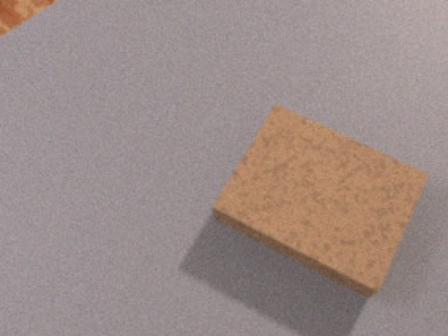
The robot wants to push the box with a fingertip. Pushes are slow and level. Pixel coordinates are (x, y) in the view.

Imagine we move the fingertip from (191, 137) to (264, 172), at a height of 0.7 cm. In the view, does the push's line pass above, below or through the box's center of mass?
Through it

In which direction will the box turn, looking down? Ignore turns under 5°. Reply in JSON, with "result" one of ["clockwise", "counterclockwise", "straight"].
{"result": "straight"}
